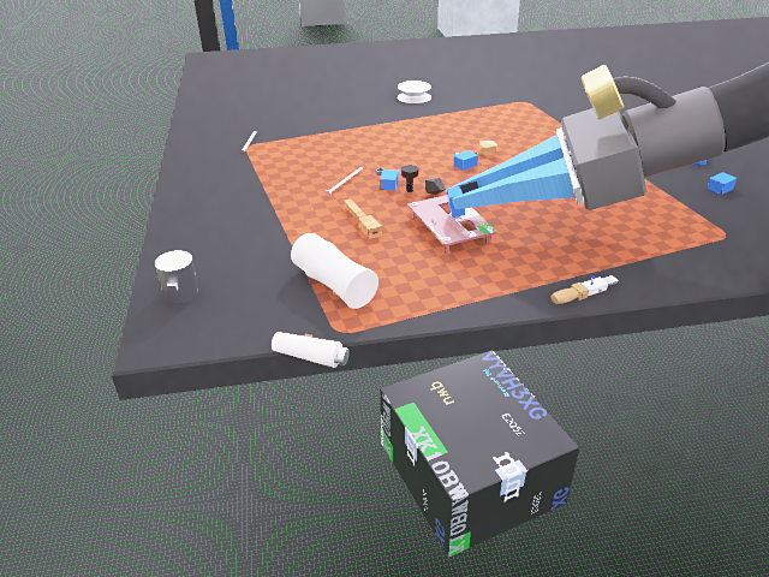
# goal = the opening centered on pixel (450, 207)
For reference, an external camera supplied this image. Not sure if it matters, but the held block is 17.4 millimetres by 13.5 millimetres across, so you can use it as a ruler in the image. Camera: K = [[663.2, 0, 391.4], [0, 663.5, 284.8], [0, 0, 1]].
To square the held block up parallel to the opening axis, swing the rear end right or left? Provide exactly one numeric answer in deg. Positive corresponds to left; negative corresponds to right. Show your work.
Leading end at (457,212)
20 mm back along its center line: (455,195)
If it were straight, that would be at (458,194)
The difference has a component of 3.6 px left
At about 1.02 px/mm, that's 3.6 / 1.02 = 3.5 mm
Its rear end leans asin(3.5 / 20) = 10° that way, so its leading end points right
=> -10
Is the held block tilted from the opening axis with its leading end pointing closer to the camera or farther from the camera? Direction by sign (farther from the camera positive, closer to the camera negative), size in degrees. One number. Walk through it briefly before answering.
If it were straight, the held block would be seen about 60° from end-on
It's seen about 55° from end-on
Its rear end leans 60 - 55 = 5° closer to the camera, so its leading end points farther from the camera
=> 5
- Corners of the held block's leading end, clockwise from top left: (450,208), (462,206), (465,215), (453,217)
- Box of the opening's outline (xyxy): [437, 200, 463, 214]
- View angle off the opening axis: 61 degrees
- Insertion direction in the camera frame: [0.01, 0.81, 0.59]
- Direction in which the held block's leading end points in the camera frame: [0.19, 0.74, 0.64]
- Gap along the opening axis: 4.0 mm
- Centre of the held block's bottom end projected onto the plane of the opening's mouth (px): (457,215)
